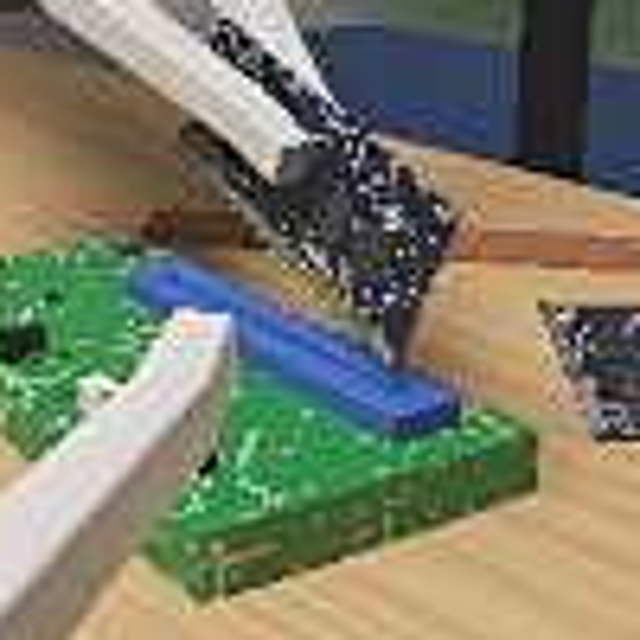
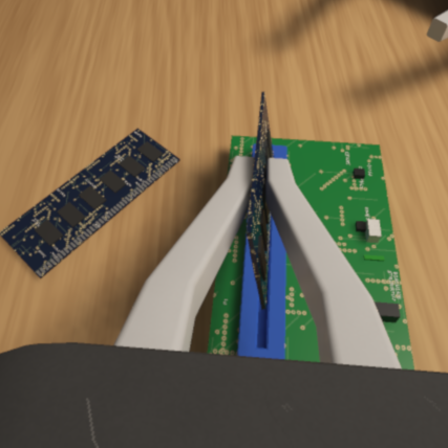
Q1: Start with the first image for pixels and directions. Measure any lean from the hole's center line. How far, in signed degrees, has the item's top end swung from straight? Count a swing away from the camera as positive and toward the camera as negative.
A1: -8°

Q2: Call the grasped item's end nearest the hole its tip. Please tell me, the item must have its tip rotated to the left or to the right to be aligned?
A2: To the right.

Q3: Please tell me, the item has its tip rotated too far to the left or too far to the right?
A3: Too far to the left.
